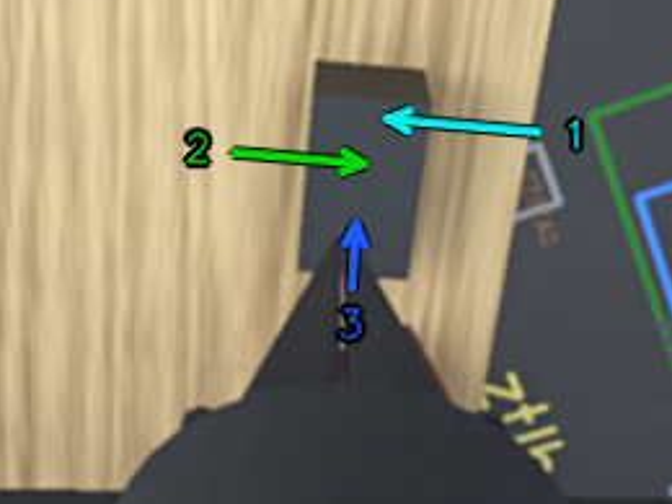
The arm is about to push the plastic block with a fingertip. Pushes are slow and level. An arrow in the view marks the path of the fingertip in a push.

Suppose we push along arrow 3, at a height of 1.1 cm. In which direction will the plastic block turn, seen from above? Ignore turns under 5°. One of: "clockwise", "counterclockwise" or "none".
none
